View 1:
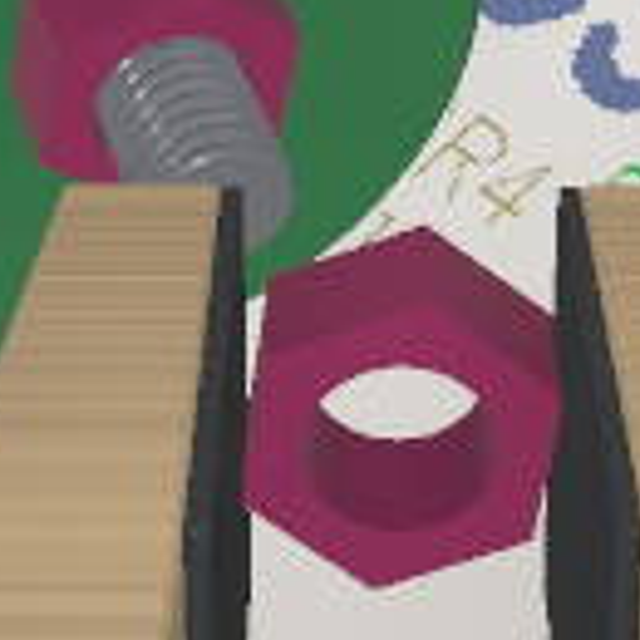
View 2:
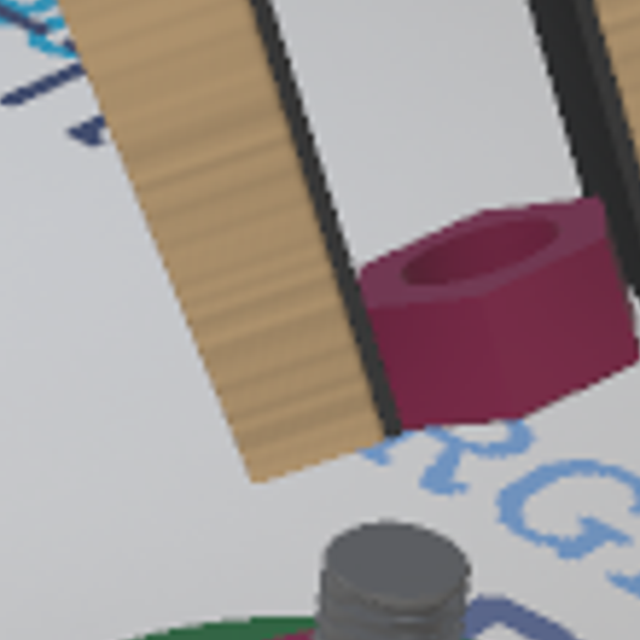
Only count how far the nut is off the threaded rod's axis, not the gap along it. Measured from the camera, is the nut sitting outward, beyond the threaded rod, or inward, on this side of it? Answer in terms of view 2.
Outward
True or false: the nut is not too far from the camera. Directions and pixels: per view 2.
False
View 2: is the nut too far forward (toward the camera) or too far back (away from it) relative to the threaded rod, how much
too far back, 0.9 mm
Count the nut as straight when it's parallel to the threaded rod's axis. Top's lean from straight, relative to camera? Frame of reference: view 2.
11° away from the camera.
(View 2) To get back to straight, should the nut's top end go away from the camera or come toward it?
Toward
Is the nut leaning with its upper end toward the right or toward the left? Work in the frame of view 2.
Its upper end is leaning toward the left.
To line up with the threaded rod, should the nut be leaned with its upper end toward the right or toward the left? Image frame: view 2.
Its upper end should be leaned toward the right.
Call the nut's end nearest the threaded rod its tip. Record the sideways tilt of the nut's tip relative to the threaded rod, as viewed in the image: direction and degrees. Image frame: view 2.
Right, 24°
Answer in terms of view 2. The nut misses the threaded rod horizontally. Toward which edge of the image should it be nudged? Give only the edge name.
left
